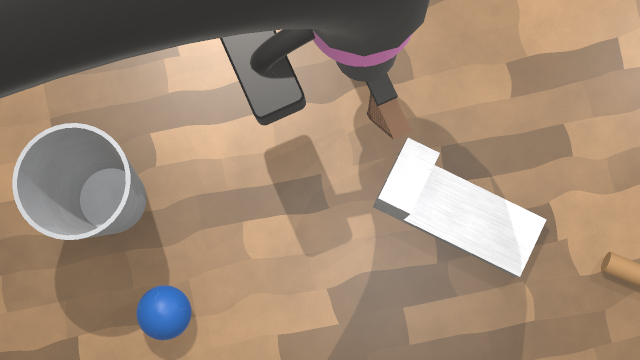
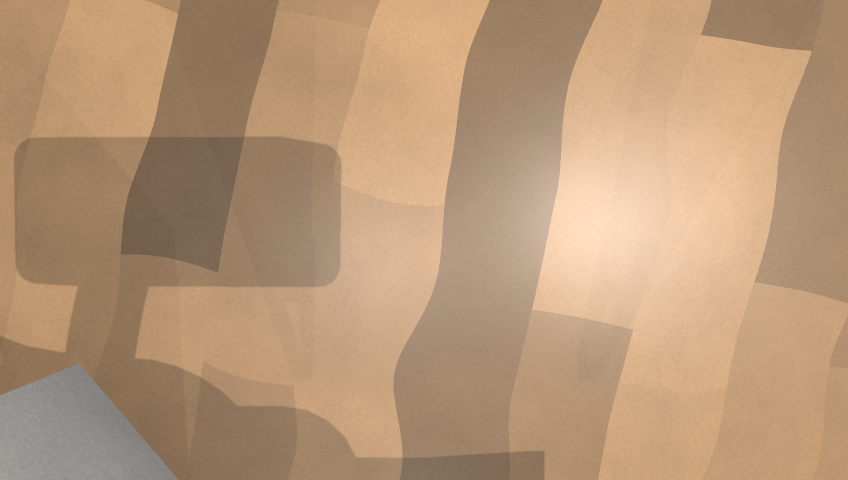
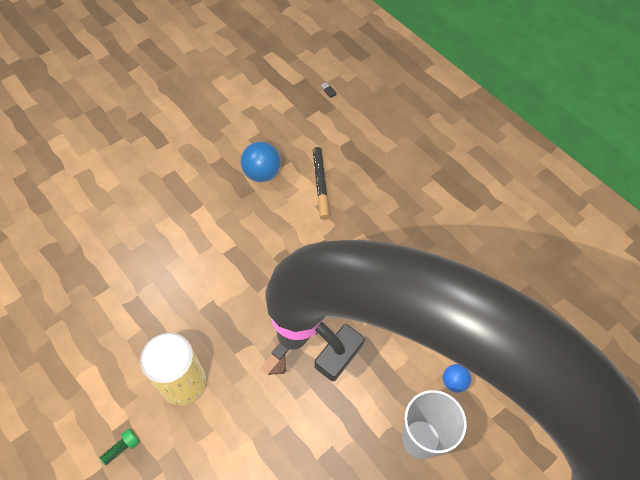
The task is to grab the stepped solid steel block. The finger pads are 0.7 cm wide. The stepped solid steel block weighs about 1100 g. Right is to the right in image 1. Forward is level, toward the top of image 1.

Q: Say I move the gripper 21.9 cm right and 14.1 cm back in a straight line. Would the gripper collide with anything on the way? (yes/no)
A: yes
